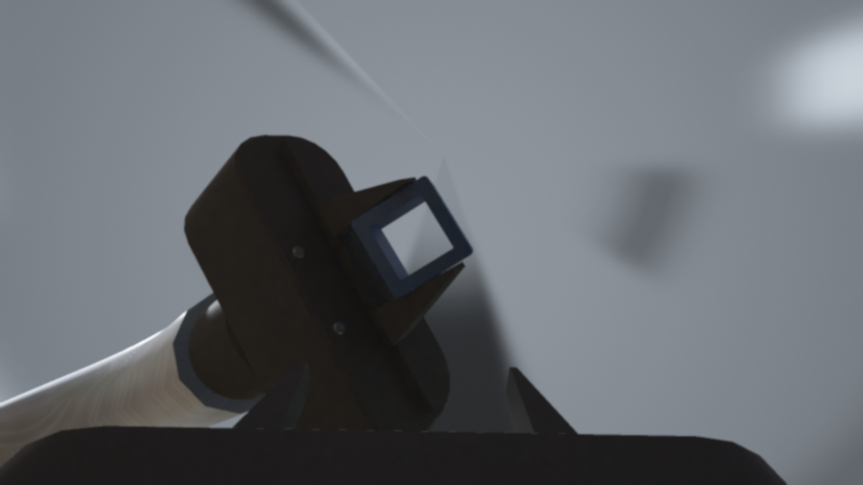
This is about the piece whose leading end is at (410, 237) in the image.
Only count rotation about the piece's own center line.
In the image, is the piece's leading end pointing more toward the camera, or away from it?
Toward
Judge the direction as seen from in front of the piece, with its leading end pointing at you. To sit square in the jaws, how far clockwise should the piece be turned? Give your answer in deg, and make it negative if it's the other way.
2.1
